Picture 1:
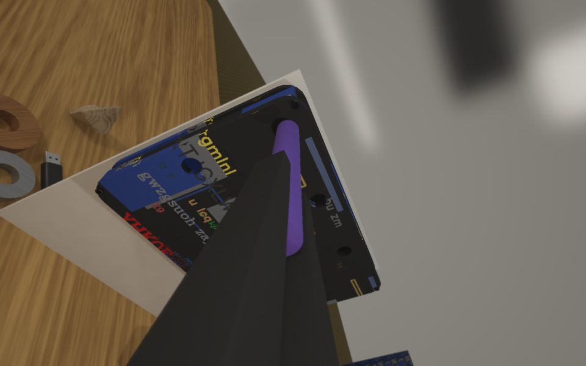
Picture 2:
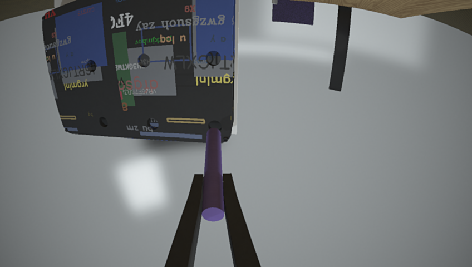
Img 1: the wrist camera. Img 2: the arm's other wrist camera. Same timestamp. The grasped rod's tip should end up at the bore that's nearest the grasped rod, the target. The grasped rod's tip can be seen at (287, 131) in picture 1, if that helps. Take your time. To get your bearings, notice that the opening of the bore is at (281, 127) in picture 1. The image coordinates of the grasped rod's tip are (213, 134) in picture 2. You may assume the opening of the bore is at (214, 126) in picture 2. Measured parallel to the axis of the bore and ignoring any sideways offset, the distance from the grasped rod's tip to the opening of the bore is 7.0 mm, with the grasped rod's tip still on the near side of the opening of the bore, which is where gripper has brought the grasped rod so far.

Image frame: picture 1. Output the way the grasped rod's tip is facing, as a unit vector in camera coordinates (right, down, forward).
[0.01, -0.48, 0.88]
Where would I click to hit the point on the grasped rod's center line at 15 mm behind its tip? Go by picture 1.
(287, 140)
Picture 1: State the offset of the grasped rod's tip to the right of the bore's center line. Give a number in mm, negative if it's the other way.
3.2
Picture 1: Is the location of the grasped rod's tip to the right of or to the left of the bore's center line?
right
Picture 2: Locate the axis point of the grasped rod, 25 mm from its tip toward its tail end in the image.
(213, 150)
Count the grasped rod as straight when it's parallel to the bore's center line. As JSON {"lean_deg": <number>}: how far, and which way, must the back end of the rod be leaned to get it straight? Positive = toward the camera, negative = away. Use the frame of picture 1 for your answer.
{"lean_deg": -8}
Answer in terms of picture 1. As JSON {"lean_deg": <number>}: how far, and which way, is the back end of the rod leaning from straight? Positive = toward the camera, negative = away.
{"lean_deg": 8}
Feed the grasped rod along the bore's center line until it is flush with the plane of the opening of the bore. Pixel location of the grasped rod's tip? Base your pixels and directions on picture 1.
(287, 125)
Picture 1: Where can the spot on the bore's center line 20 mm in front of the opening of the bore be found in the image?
(282, 145)
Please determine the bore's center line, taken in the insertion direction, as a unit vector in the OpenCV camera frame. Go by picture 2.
[0.07, -0.49, 0.87]
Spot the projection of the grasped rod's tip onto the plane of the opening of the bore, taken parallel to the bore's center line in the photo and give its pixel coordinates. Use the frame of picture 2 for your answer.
(215, 130)
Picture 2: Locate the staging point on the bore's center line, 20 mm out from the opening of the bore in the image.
(211, 138)
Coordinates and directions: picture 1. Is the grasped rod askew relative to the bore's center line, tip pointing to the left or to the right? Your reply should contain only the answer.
right
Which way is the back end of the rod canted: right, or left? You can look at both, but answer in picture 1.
It's canted left.
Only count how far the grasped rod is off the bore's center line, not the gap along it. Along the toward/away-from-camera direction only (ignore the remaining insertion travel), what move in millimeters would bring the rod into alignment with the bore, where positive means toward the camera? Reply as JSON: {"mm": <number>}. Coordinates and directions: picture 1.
{"mm": -1.2}
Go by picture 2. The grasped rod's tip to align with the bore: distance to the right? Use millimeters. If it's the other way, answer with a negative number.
-1.1
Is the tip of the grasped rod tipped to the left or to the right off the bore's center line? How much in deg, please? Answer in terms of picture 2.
8 deg left
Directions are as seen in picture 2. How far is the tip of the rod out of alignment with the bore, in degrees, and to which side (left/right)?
8 degrees, left
